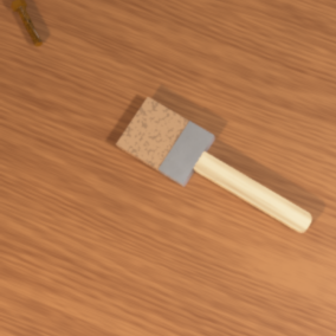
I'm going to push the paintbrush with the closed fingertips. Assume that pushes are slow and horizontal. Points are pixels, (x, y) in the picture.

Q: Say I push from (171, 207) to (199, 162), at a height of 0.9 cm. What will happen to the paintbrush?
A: It slides along with almost no turn.
